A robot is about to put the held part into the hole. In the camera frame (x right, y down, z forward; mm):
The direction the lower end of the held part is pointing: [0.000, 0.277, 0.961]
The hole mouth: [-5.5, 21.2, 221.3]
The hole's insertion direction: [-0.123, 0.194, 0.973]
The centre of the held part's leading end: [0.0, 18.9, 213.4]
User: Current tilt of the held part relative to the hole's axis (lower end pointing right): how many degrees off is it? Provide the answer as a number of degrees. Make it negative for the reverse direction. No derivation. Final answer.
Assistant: 7
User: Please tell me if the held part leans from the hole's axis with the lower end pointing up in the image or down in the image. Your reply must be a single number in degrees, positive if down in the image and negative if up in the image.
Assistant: 5
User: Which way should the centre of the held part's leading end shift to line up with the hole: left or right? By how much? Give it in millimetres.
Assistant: 4.4 mm left
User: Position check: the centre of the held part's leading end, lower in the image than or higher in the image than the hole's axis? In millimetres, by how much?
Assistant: 0.7 mm higher
